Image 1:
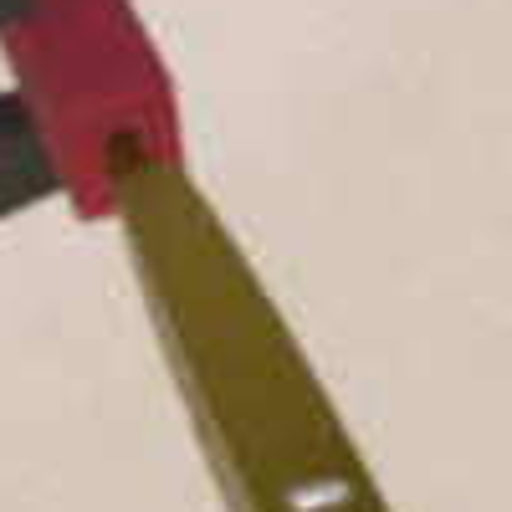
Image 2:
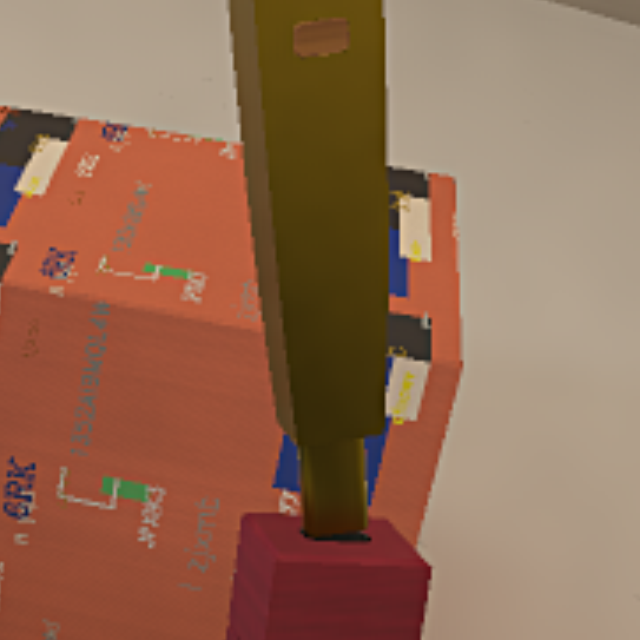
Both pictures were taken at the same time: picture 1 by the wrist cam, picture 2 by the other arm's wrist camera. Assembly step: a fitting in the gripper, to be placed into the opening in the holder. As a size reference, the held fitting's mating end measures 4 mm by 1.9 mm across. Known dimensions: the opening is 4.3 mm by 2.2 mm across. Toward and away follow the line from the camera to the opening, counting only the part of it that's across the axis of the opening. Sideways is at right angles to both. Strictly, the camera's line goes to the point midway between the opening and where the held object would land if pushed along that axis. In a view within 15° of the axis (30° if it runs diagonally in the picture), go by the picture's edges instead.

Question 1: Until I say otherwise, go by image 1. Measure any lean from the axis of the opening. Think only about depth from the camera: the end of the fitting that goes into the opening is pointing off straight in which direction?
Away from the camera
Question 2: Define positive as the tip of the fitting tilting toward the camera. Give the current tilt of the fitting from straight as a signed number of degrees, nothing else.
-12
